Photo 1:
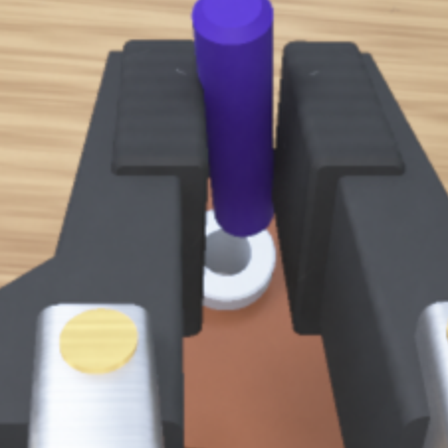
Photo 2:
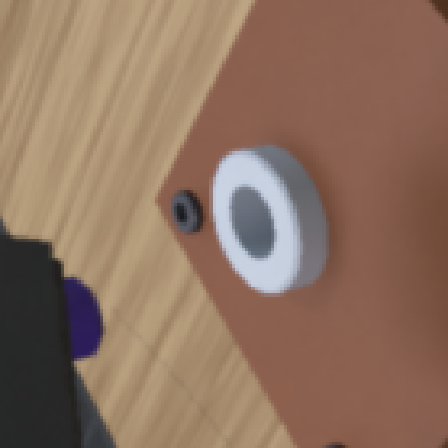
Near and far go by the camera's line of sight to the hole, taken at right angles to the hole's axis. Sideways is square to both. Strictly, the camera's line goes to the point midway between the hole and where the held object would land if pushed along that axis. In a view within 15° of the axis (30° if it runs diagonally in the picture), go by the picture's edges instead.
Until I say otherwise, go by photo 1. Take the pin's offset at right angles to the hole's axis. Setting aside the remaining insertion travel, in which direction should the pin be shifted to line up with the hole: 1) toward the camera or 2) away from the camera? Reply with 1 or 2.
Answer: 2
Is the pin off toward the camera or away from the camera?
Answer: toward the camera
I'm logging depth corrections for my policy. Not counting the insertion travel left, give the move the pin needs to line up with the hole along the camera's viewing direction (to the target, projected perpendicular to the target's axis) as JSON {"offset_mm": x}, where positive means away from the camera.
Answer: {"offset_mm": 5.7}
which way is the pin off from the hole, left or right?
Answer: right
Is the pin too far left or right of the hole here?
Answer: right
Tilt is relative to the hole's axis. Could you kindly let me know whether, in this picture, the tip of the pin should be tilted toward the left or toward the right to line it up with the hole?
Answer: The tip should be tilted toward the left.
